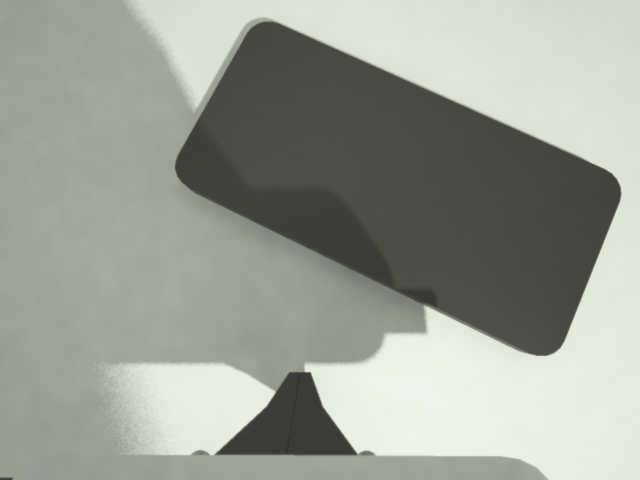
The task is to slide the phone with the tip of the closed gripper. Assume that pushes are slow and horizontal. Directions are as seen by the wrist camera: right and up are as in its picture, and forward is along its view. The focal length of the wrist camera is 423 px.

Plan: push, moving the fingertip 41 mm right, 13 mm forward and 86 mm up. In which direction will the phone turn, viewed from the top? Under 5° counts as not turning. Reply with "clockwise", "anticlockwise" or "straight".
straight
